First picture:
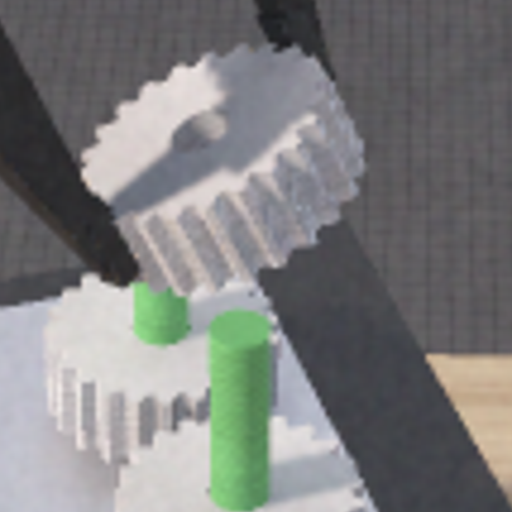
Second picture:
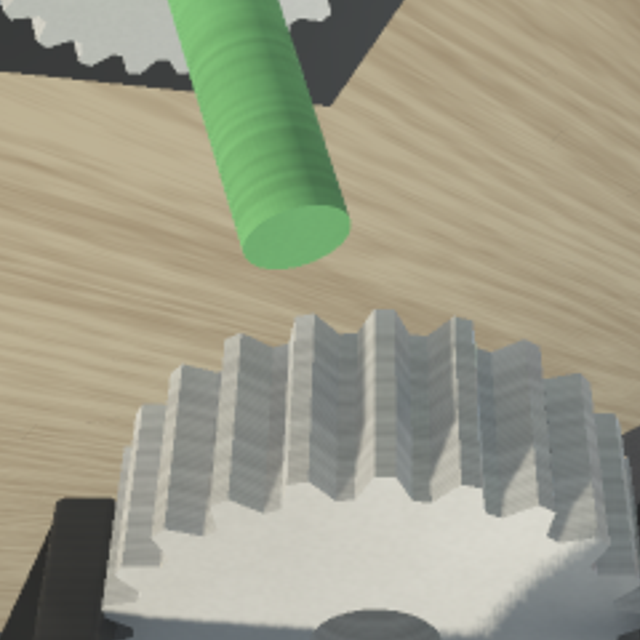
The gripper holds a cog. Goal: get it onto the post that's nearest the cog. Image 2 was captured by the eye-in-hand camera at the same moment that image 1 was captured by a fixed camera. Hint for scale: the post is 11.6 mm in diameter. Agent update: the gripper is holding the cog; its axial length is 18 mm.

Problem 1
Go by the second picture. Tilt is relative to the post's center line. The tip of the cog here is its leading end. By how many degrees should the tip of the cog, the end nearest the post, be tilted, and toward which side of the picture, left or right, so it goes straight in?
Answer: 14° to the left

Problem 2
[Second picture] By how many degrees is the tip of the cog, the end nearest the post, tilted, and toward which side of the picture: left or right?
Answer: 14° to the right

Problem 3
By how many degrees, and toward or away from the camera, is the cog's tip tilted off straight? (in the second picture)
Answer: 20 degrees, away from the camera.

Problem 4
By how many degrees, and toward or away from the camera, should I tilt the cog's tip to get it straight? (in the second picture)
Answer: 20 degrees, toward the camera.
